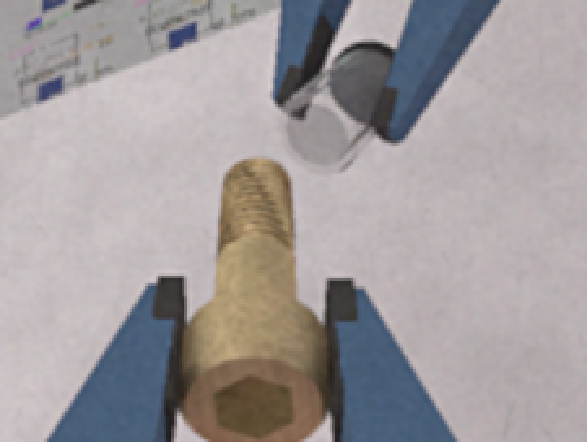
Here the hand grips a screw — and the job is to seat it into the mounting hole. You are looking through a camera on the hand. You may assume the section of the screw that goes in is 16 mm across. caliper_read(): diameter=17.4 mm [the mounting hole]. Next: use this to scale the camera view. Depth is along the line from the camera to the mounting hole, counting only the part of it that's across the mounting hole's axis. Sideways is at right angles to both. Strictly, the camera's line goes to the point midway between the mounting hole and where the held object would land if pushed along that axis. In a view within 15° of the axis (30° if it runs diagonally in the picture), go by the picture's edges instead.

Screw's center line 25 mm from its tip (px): (256, 256)
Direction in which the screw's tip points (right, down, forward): [0.01, -0.45, 0.89]
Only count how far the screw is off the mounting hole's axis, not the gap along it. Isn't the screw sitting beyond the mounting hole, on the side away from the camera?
No
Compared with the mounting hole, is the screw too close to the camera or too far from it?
Too close
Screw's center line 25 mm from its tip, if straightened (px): (197, 240)
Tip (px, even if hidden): (257, 185)
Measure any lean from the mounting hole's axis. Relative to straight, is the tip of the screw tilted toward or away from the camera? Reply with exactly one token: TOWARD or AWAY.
AWAY
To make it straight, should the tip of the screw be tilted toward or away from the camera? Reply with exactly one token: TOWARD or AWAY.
TOWARD
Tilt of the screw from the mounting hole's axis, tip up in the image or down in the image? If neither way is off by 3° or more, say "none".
Up
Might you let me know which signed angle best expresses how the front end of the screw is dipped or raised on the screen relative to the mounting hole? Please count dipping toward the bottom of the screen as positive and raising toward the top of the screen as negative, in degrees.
-24.2°
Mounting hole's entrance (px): (316, 134)
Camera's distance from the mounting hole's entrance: 21.8 cm
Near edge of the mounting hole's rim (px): (337, 115)
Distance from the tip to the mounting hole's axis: 2 mm
